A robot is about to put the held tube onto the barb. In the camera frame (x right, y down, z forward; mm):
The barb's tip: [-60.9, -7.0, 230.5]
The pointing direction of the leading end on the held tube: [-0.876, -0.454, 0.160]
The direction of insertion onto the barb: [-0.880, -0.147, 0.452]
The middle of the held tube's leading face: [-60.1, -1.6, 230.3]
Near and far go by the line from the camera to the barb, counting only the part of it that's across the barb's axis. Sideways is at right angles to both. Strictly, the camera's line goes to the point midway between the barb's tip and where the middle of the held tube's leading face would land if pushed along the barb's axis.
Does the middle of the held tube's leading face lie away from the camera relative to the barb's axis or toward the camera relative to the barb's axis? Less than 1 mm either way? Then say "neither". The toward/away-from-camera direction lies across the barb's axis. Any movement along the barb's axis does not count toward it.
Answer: neither
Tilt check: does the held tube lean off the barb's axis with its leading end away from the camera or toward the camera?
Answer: Toward
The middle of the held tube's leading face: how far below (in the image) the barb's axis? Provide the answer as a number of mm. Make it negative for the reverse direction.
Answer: 5
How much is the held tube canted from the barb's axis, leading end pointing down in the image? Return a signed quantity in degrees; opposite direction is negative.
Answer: -17
